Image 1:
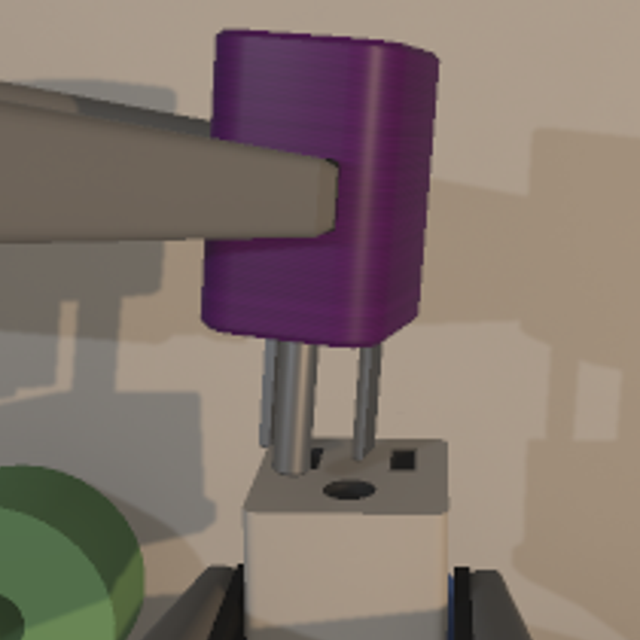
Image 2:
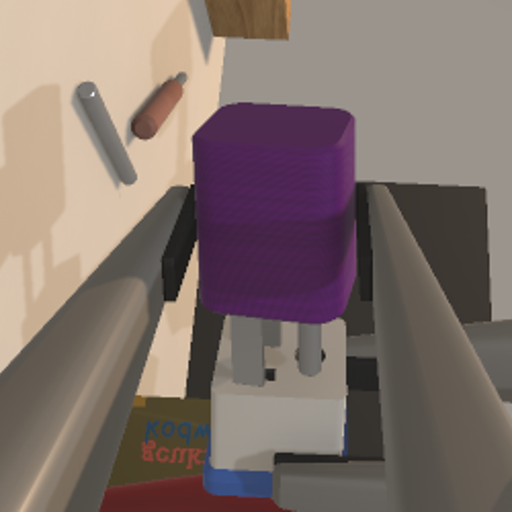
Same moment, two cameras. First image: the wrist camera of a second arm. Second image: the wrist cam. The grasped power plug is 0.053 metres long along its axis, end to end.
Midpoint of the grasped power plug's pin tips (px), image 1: [305, 459]
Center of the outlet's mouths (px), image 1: [352, 472]
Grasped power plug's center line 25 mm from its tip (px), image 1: [318, 267]
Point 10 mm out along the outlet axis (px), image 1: [352, 398]
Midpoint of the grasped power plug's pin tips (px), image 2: [282, 366]
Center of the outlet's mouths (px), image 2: [282, 353]
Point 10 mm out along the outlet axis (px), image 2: [284, 314]
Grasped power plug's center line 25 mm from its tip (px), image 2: [279, 256]
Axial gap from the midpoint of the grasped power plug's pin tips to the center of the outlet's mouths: 1.9 mm
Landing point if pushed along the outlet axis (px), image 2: [281, 374]
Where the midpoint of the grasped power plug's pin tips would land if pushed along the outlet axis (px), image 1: [305, 472]
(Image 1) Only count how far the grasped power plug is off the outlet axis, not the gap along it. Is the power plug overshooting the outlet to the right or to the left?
left
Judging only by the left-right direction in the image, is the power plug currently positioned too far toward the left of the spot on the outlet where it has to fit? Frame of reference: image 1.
Yes
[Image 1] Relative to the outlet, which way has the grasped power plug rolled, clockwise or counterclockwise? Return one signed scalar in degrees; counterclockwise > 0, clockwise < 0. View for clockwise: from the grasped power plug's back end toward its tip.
-11
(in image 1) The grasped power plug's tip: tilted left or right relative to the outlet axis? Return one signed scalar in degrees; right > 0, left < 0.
-5
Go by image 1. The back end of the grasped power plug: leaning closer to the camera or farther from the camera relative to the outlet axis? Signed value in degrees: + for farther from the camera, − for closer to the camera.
3
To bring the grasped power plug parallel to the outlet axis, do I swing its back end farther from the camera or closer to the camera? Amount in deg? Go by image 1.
3 degrees closer
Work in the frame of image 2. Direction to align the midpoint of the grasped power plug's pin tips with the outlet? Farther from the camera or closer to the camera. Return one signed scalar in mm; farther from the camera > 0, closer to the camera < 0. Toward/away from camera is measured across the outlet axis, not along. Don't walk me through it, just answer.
6.1
